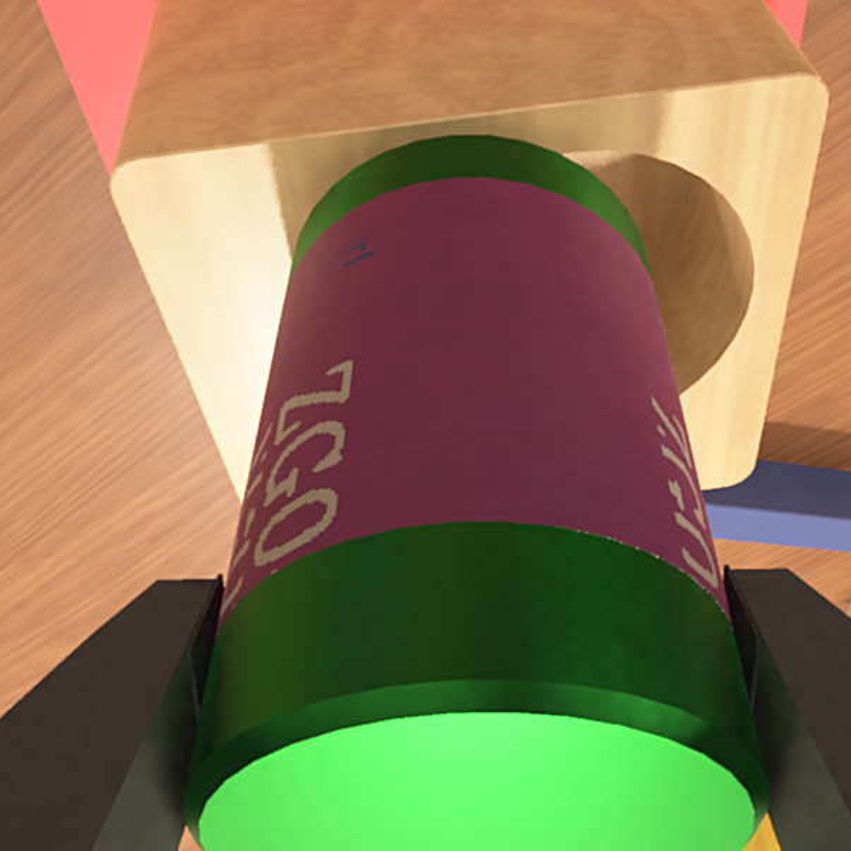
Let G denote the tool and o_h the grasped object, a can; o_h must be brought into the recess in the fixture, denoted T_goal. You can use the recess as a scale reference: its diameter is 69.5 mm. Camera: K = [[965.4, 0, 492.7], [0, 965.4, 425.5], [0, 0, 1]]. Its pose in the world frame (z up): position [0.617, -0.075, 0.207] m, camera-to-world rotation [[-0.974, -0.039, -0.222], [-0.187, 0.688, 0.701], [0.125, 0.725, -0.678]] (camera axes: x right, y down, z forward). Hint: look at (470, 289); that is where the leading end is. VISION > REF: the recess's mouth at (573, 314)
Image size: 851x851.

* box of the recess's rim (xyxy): [389, 150, 754, 438]
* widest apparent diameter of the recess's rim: 372 px
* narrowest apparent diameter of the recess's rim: 277 px
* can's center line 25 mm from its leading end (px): (472, 388)
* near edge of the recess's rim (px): (545, 157)
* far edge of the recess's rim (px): (595, 432)
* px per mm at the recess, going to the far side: 4.0
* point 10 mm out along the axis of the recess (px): (583, 349)
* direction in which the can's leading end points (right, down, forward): [-0.03, -0.71, 0.70]
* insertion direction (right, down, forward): [-0.13, -0.72, 0.68]
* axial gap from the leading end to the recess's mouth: 5.5 mm
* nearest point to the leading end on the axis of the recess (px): (578, 333)
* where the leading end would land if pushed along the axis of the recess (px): (467, 270)
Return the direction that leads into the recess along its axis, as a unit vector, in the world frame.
[0.00, 0.00, -1.00]
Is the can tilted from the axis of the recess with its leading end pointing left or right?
right
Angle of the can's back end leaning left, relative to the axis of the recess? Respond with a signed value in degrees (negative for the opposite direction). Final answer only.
5.4
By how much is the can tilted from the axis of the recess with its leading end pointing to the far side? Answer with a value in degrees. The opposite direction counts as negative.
2.4
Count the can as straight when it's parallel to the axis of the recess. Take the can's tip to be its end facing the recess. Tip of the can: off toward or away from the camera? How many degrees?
Away, 2.4°
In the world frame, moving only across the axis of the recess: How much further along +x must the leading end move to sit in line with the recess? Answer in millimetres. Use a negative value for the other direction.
-22.0
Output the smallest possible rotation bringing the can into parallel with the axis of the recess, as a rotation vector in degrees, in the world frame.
[0, -6, 0]
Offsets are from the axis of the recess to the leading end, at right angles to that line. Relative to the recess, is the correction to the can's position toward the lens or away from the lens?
Away from the lens
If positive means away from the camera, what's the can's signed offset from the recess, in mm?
-16.1 mm
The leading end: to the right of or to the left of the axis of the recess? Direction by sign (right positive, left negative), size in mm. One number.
-17.2
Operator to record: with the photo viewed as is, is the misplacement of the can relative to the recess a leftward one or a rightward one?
Leftward
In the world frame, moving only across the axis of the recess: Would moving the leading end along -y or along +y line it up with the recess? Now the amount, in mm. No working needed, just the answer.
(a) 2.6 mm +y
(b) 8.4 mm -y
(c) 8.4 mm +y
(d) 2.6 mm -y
c
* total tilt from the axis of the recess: 5.9°
